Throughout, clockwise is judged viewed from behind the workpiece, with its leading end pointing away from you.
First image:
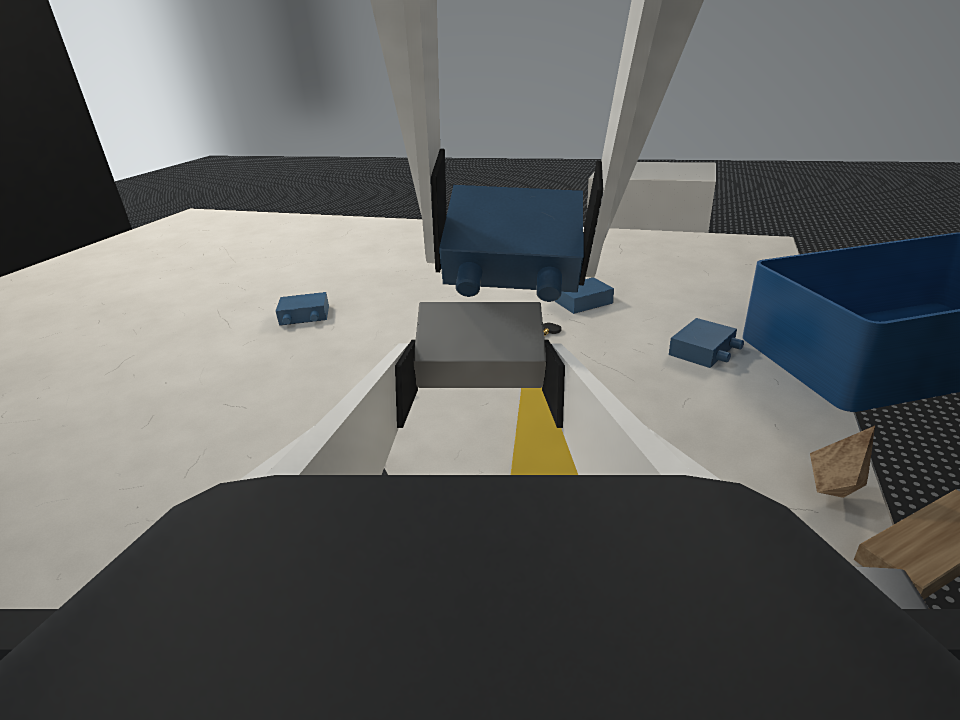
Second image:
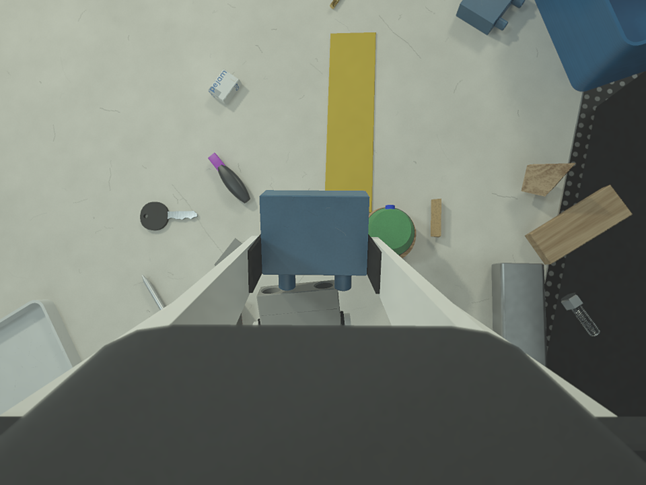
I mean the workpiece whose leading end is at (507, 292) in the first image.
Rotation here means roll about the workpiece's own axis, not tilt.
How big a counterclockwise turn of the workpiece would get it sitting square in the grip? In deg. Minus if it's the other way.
2
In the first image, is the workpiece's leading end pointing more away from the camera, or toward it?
Toward
